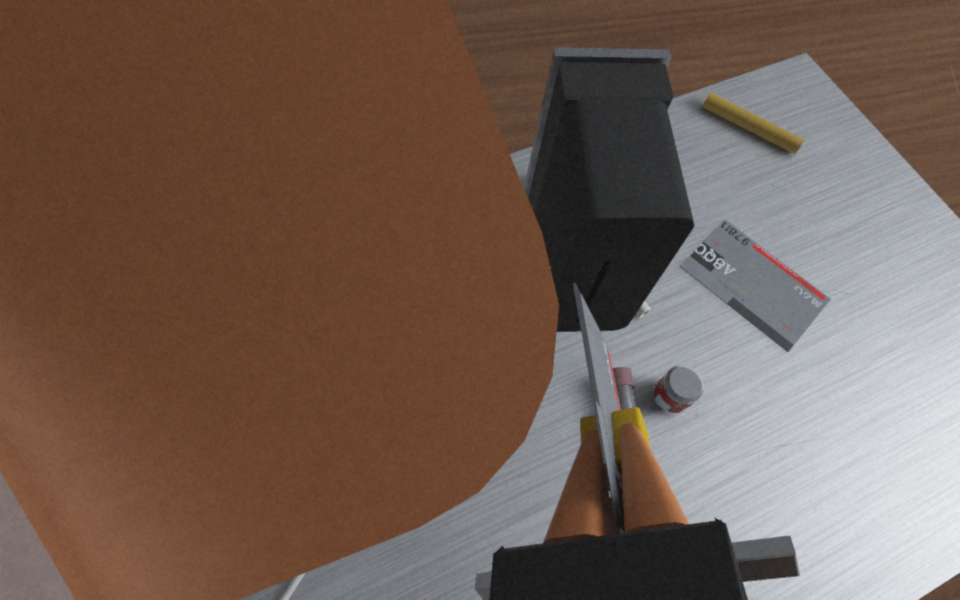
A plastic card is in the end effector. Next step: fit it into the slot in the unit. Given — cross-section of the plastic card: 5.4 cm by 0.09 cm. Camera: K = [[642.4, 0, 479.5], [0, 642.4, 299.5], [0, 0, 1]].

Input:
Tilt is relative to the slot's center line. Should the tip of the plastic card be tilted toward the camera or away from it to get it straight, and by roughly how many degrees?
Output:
Toward the camera, 7°
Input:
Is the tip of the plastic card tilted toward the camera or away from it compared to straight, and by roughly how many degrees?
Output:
Away from the camera, 7°
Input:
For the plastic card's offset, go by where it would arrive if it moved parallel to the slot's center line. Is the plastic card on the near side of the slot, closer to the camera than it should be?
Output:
Yes
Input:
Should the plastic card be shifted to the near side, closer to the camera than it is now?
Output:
No
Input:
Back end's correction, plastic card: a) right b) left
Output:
b
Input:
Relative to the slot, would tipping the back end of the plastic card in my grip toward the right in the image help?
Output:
No
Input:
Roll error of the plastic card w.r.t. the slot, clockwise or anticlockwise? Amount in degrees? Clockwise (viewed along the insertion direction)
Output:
26° anticlockwise
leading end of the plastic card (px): (592, 317)
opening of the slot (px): (591, 295)
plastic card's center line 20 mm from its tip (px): (600, 361)
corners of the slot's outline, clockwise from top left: (604, 262), (612, 262), (581, 322), (575, 322)
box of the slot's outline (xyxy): [575, 262, 612, 322]
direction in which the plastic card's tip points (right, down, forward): [-0.06, -0.83, 0.55]
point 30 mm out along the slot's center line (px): (601, 362)
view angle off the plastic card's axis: 59°
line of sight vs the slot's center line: 64°
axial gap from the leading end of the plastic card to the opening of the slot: 13.3 mm
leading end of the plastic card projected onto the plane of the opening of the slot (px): (587, 288)
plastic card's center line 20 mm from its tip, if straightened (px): (598, 364)
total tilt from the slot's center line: 7°
